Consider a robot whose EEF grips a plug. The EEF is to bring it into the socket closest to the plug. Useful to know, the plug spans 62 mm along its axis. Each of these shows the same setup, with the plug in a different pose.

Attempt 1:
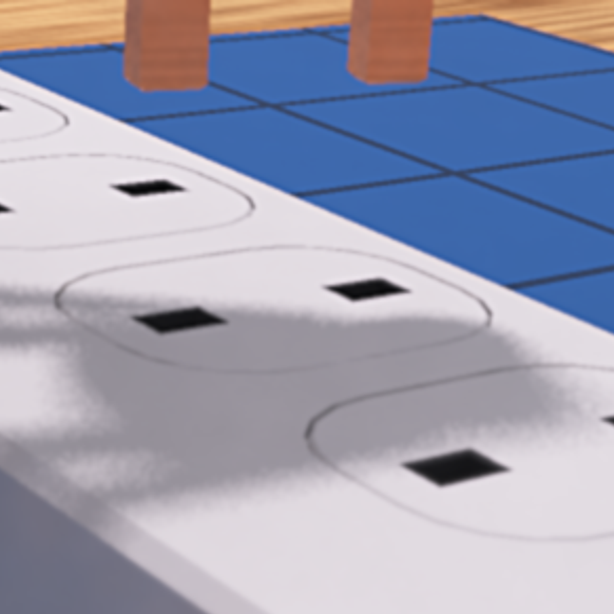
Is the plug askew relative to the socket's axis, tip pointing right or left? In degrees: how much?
0 deg
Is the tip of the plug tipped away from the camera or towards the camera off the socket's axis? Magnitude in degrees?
0 deg
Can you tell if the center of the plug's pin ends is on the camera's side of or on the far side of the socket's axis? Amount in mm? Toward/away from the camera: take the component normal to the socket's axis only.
2 mm to the camera's side
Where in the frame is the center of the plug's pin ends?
(278, 83)
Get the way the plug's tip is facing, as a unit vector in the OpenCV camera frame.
[-0.08, 0.90, 0.42]

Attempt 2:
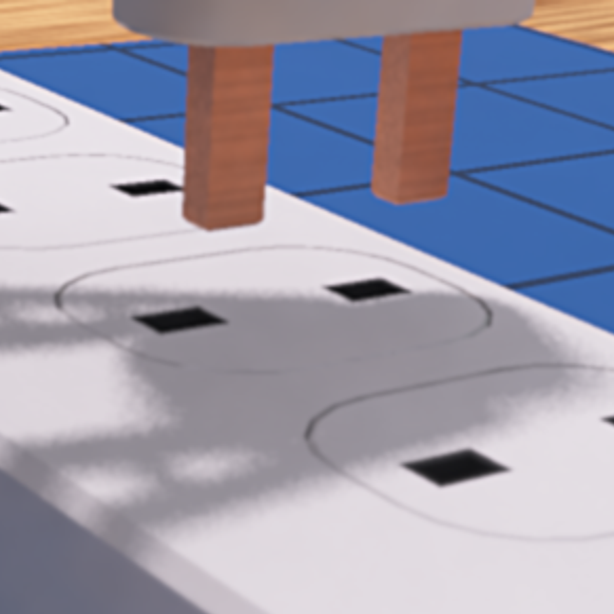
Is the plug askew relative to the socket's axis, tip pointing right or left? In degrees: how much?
0 deg
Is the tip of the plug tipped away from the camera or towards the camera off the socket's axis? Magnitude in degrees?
0 deg
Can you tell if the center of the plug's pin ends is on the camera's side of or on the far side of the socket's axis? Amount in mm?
0 mm
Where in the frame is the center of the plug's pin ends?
(318, 210)
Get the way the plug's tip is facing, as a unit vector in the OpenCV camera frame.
[-0.08, 0.90, 0.42]

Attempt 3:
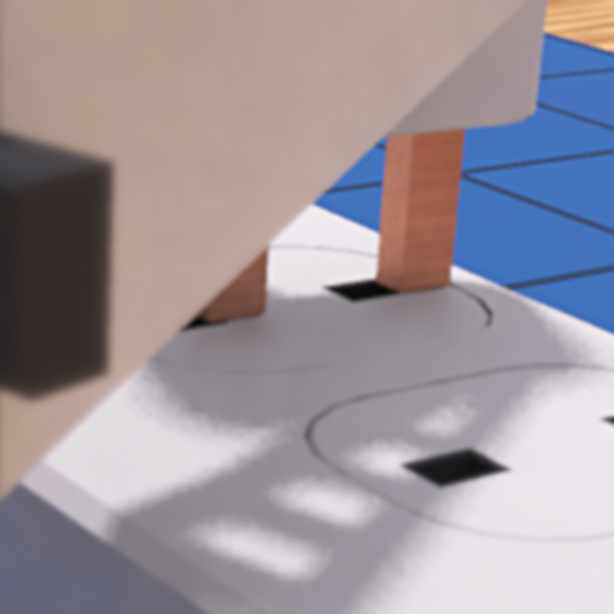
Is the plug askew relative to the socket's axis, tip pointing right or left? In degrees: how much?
0 deg
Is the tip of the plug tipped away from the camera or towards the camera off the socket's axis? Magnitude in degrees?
0 deg
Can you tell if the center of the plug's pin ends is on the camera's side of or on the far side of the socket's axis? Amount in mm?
2 mm to the far side
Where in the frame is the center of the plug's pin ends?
(321, 300)
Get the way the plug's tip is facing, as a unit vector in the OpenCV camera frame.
[-0.08, 0.90, 0.42]
